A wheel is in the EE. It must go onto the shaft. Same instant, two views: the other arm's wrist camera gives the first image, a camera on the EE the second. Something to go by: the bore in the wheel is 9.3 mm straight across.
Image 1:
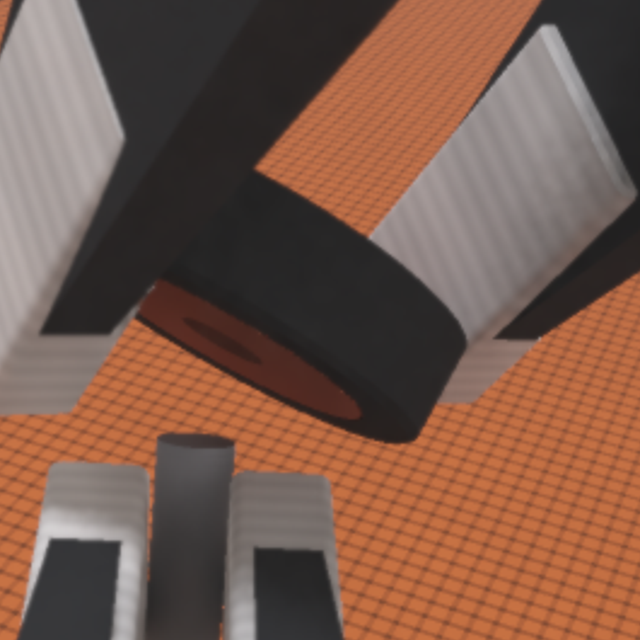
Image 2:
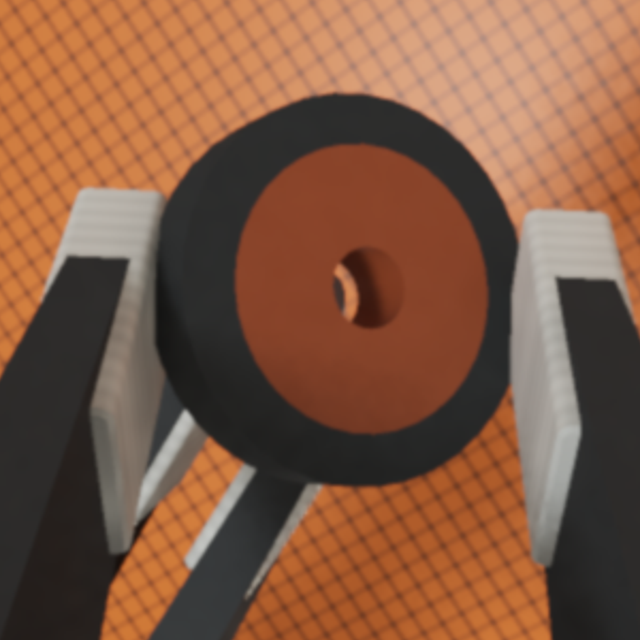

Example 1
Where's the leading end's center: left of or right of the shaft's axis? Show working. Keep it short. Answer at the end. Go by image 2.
Leading end at (323, 296), shaft at (313, 296)
Gap along the axis ≈ 10.4 mm
Pushed straight on, it lands at (324, 307)
Its miss has a component of 11.1 px right
Scale that way ≈ 7.85 px/mm
Offset = 11.1 / 7.85 = 1.4 mm
Final answer: right
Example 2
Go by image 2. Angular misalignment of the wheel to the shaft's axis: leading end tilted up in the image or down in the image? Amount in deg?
1° up
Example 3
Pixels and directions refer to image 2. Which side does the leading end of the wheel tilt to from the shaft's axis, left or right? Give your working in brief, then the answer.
Leading end at (323, 296)
10 mm back along its center line: (365, 288)
If it were straight, that would be at (322, 284)
The difference has a component of 43.2 px right
At about 8.98 px/mm, that's 43.2 / 8.98 = 4.8 mm
Its rear end leans asin(4.8 / 10) = 29° that way, so its leading end points left
Final answer: left
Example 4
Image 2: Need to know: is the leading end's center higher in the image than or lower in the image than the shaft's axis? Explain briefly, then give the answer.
Leading end at (323, 296), shaft at (313, 296)
Gap along the axis ≈ 10.4 mm
Pushed straight on, it lands at (324, 307)
Its miss has a component of 10.3 px down in the image
Scale that way ≈ 7.76 px/mm
Offset = 10.3 / 7.76 = 1.3 mm
Final answer: lower
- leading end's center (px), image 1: (222, 341)
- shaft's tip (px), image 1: (196, 440)
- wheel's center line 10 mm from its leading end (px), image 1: (269, 254)
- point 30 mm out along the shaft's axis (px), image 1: (218, 135)
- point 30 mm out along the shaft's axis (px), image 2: (307, 258)
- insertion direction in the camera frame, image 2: [-0.07, 0.13, 0.99]
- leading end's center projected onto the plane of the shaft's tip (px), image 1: (214, 442)
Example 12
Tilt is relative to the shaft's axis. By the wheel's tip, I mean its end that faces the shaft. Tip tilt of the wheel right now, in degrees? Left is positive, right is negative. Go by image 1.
+24°
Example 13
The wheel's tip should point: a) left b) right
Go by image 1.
b
